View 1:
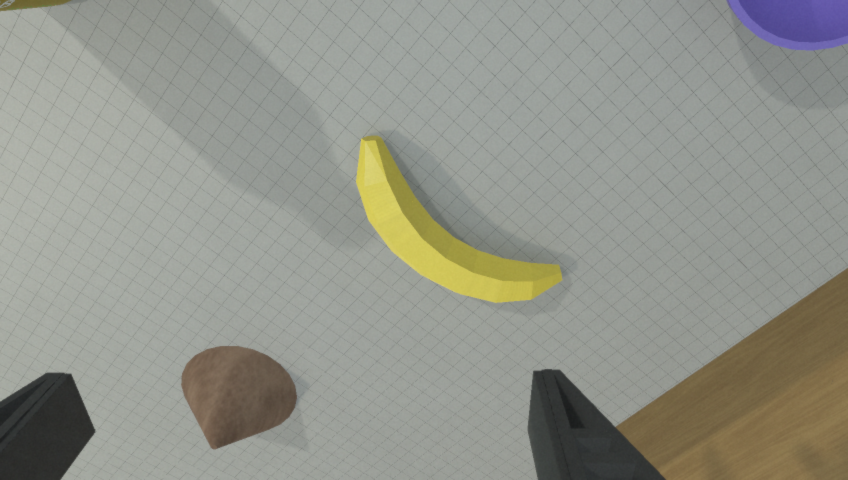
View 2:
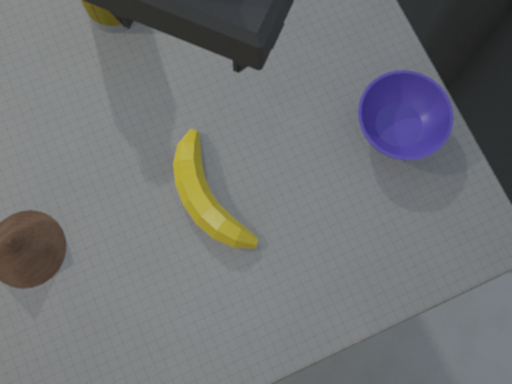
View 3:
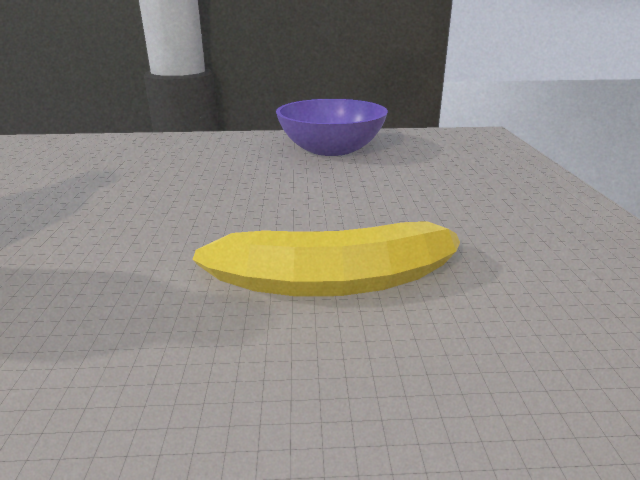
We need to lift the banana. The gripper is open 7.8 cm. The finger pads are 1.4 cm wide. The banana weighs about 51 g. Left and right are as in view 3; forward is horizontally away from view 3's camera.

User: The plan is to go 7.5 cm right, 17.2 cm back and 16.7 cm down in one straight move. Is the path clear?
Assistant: No.
